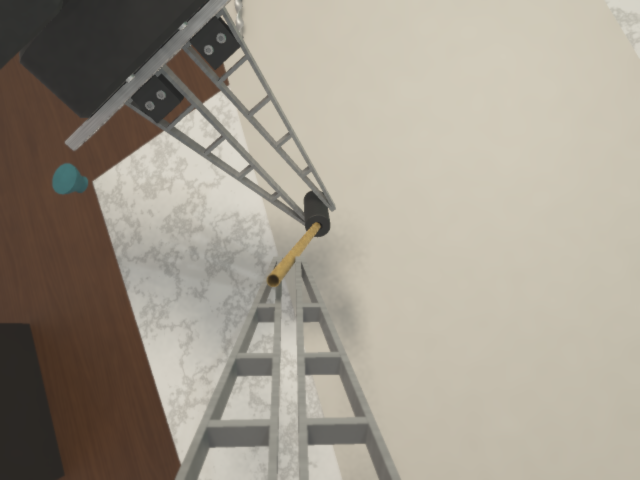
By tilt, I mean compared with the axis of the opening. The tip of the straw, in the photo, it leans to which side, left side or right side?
right
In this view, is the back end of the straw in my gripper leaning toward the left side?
Yes
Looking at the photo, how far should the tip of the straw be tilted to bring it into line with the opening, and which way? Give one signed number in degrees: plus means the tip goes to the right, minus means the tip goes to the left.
-7.4°
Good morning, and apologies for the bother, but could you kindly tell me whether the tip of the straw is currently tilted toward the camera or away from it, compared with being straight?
Away
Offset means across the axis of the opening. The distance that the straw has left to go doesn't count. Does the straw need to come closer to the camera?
No.
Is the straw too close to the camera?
Yes.
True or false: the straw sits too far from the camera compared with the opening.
False
